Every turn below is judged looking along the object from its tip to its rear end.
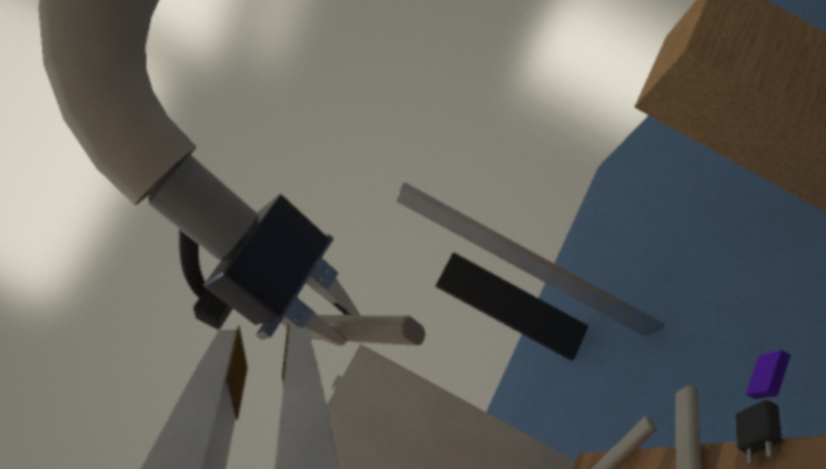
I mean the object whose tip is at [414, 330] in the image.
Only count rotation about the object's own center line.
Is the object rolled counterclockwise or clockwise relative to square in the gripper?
Counterclockwise
